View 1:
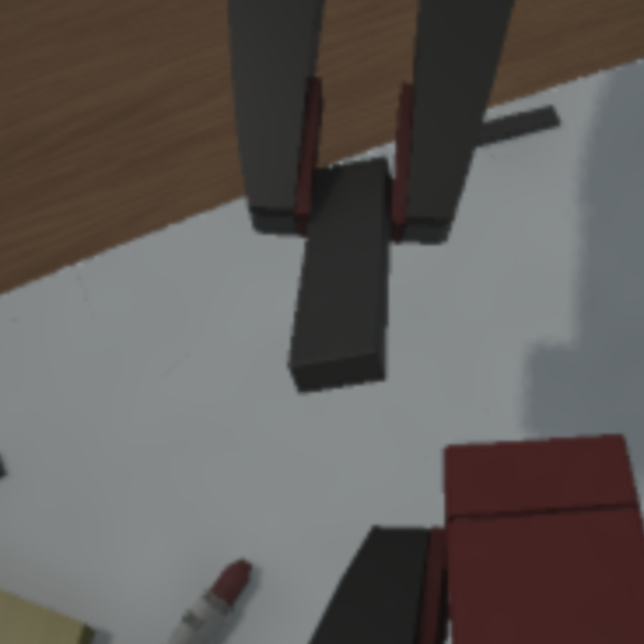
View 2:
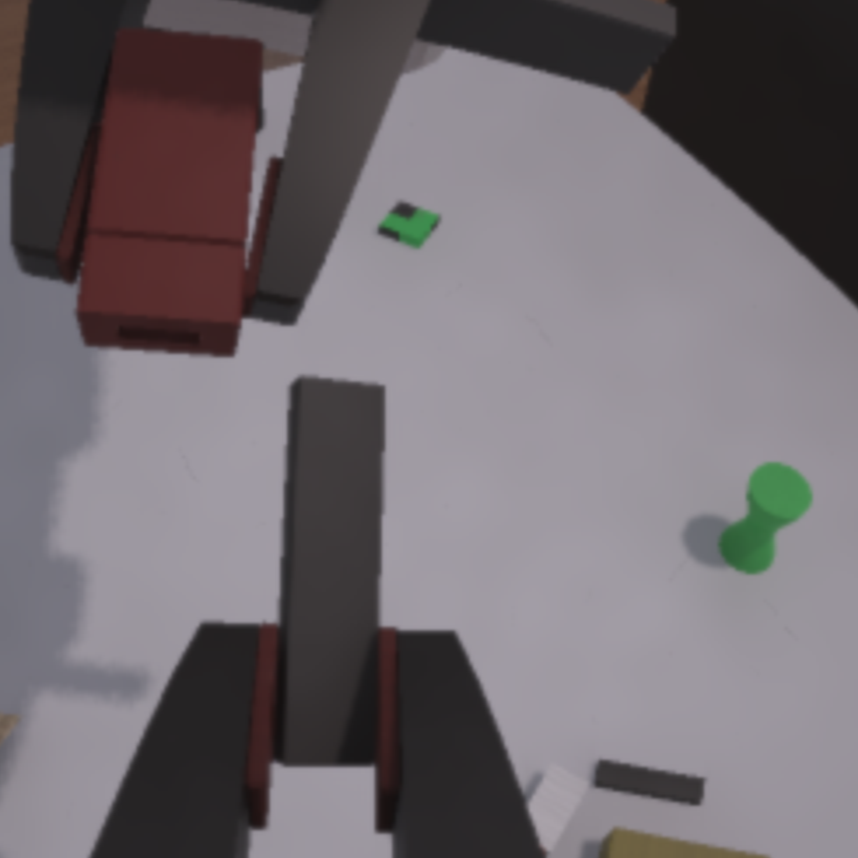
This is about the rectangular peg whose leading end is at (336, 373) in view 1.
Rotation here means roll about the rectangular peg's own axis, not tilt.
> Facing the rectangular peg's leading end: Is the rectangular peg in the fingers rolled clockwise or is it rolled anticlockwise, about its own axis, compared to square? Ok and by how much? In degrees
Anticlockwise, 16°

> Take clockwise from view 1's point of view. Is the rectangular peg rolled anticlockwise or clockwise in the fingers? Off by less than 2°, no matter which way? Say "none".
Anticlockwise
